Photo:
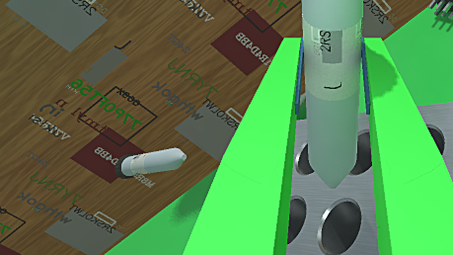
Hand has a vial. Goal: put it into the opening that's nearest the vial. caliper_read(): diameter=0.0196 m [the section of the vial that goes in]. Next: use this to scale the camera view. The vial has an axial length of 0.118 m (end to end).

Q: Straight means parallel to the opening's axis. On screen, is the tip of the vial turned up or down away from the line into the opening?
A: down

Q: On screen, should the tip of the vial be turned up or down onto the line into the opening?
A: up

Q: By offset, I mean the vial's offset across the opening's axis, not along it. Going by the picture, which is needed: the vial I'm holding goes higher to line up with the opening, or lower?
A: lower

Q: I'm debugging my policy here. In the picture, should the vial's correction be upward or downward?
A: Downward

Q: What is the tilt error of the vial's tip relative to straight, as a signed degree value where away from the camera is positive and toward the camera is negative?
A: +29°

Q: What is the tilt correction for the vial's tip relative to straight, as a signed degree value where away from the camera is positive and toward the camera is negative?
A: -29°
